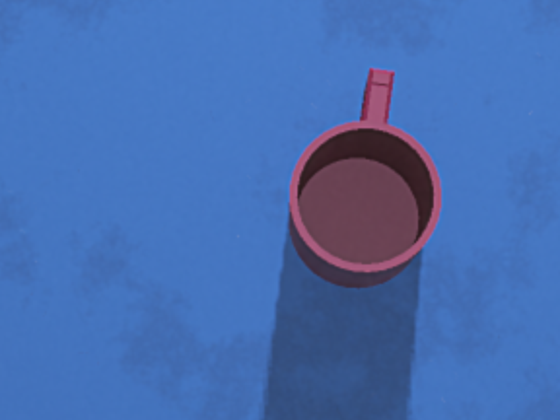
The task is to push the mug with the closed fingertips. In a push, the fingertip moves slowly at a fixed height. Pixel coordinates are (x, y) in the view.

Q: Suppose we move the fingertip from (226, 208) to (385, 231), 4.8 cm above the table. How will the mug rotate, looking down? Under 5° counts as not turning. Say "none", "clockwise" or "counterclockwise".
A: counterclockwise
